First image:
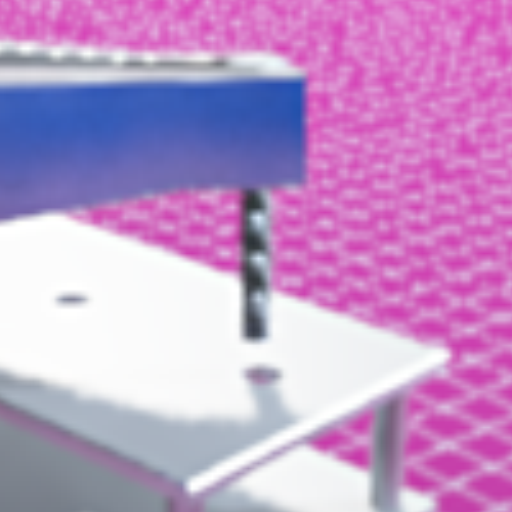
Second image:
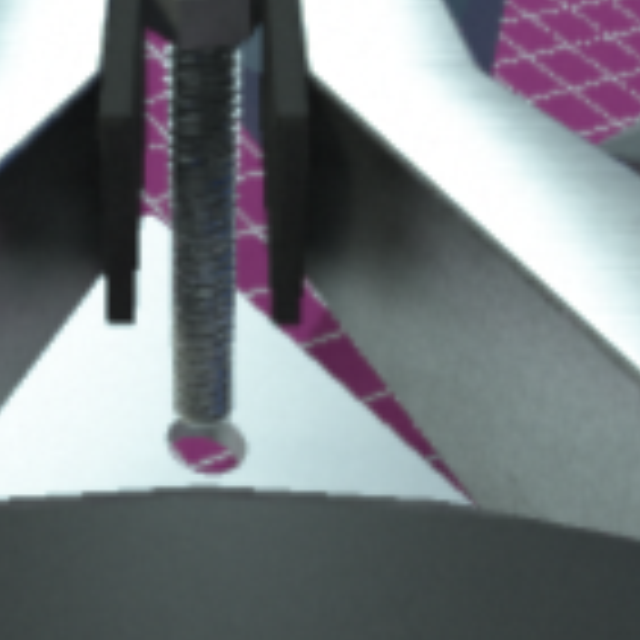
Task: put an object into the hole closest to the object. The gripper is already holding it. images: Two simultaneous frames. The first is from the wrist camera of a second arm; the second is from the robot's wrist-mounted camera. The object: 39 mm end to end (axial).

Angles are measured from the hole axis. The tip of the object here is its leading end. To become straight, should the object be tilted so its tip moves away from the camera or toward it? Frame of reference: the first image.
It should be tilted so its tip moves away from the camera.

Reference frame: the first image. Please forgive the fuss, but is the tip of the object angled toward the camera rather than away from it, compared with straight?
Yes

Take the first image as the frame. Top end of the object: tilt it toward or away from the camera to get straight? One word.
toward

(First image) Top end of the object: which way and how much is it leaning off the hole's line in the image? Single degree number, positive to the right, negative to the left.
-2°

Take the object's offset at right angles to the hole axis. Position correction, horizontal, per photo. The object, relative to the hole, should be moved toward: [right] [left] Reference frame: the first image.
Right

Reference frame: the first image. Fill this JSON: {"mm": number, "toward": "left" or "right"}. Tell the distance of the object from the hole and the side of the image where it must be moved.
{"mm": 1, "toward": "right"}

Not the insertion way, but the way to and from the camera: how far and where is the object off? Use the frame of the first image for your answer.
1 mm too far from the camera

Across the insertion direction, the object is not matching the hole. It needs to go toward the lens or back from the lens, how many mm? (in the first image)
Toward the lens, 1 mm.

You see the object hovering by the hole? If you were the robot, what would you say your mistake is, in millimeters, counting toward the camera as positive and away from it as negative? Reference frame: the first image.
-1 mm
